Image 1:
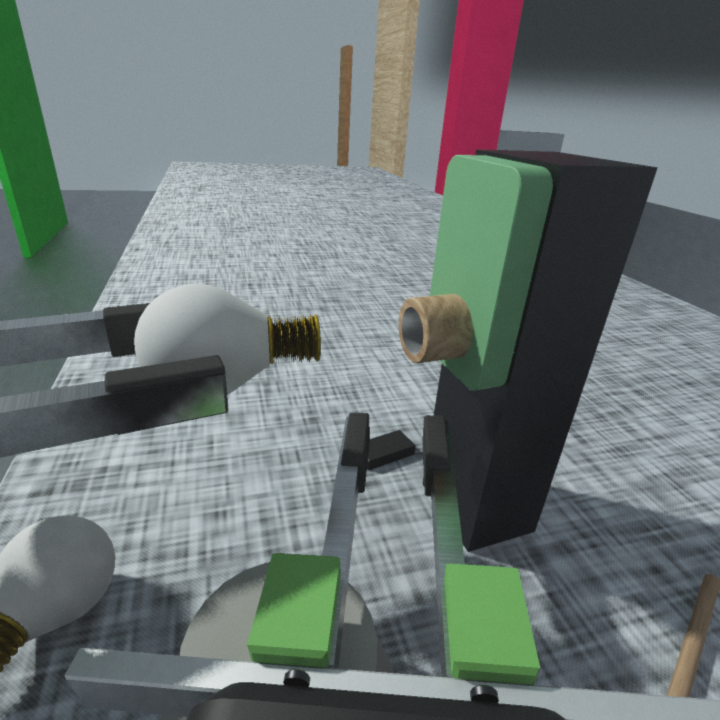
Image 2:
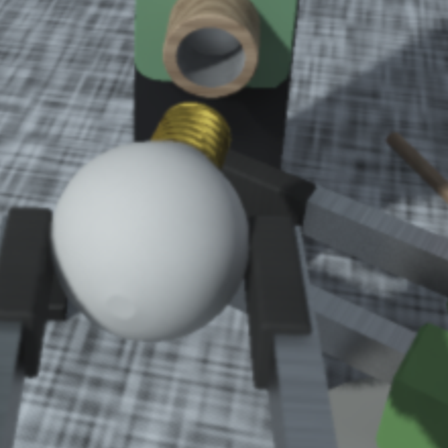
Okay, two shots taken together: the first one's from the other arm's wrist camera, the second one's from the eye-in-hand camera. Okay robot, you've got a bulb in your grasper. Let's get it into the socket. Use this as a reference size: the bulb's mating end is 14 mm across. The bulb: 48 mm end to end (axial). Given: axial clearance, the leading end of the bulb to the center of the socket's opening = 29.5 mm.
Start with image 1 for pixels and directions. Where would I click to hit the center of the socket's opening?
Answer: (412, 330)
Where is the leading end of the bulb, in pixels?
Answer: (318, 338)
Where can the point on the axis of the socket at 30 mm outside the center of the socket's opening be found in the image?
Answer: (317, 341)
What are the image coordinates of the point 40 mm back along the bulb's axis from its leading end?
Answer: (170, 344)
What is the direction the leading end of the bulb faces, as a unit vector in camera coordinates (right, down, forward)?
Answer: [0.98, -0.05, 0.19]
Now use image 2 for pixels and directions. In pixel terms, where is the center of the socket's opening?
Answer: (210, 57)
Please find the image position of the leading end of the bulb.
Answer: (195, 132)
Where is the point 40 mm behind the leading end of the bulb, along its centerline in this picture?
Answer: (136, 270)
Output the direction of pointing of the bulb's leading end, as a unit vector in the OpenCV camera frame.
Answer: [0.33, -0.51, 0.79]
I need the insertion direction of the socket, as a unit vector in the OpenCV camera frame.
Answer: [0.17, -0.52, 0.83]
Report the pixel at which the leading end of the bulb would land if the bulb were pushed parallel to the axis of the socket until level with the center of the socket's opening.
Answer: (205, 54)
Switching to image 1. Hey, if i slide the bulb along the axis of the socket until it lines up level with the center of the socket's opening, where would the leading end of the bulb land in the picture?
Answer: (410, 327)
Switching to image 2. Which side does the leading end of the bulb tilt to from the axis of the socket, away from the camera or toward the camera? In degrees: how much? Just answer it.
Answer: Toward, 1°
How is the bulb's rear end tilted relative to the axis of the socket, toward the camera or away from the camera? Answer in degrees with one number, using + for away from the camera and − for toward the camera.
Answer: 1
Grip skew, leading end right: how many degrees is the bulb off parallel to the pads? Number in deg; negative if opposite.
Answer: 15
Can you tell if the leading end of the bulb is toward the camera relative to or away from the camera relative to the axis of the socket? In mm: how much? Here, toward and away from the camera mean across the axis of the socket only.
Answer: Toward, 0.6 mm
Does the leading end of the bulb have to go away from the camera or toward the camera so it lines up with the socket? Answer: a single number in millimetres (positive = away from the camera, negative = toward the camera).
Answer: 0.6
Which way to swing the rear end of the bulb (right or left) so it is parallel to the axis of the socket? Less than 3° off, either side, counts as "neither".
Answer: Right
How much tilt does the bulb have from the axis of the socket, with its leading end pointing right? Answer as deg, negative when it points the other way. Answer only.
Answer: 9
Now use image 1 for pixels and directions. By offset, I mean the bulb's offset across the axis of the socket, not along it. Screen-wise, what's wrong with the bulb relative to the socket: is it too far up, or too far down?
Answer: It's too far up on the screen.
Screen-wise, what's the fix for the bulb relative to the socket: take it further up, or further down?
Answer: Take it further down on the screen.
